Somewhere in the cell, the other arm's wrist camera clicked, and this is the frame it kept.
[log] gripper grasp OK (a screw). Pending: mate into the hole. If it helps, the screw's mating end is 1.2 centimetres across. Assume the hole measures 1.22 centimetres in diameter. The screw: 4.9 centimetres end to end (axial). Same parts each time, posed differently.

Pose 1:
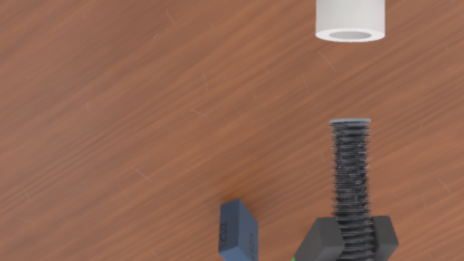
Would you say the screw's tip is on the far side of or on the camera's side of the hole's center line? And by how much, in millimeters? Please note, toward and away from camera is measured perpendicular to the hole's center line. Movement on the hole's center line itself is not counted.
Far side, 2 mm

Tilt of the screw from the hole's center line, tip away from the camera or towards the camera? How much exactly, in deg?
0°

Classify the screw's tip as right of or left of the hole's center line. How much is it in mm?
0 mm

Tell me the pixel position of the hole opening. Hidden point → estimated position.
(350, 35)

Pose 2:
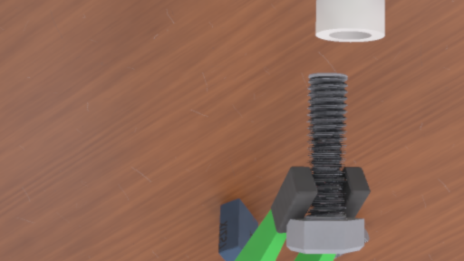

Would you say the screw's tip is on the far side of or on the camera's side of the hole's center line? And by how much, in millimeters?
Far side, 10 mm

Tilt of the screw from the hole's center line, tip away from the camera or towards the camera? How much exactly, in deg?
0°

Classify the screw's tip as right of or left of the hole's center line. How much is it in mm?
Left, 6 mm

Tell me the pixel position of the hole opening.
(350, 35)
